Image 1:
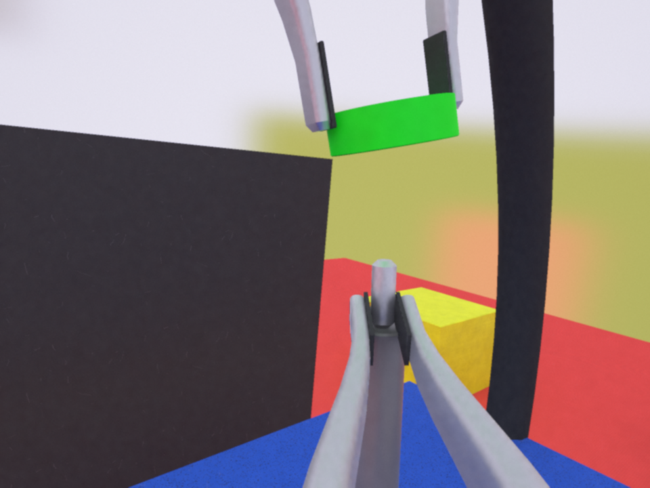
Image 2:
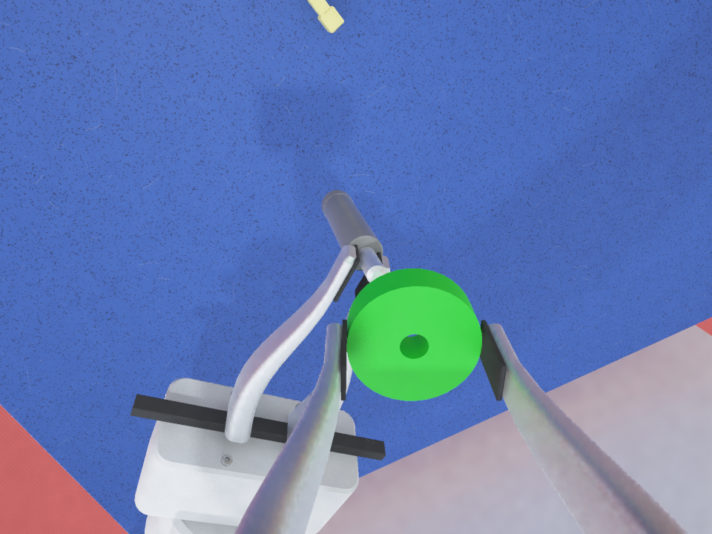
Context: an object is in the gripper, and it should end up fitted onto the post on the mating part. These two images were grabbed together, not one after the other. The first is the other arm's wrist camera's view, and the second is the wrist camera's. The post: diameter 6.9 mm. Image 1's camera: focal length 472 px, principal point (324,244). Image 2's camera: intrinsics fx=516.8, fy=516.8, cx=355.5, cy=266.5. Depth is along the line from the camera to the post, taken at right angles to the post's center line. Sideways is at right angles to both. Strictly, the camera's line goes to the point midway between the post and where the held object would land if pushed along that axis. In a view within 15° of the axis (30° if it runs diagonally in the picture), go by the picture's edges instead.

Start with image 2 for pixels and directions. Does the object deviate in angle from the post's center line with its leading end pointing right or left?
Right

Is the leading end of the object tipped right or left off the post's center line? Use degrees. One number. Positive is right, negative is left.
10.1

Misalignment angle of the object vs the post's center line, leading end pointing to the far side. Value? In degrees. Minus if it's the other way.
5.7

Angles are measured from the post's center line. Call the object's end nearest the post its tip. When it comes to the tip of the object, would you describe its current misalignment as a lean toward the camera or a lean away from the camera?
Away
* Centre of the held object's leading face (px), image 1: (393,146)
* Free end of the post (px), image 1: (384,260)
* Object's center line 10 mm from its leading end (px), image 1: (388,108)
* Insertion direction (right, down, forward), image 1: [-0.02, 0.99, 0.13]
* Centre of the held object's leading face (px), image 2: (410,325)
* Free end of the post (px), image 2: (377,276)
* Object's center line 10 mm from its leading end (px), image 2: (413,345)
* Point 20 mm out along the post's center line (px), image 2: (394,305)
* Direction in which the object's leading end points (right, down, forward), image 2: [0.00, -0.42, 0.91]
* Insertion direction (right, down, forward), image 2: [-0.21, -0.41, 0.89]
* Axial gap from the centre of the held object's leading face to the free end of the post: 31.6 mm
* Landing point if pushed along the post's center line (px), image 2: (381,276)
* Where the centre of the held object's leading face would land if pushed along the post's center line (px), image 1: (388,259)

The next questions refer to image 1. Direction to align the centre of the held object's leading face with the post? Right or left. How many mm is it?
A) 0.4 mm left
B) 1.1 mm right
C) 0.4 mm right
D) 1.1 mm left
D

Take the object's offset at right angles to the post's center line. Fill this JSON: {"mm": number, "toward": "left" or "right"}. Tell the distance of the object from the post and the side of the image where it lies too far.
{"mm": 1.1, "toward": "right"}
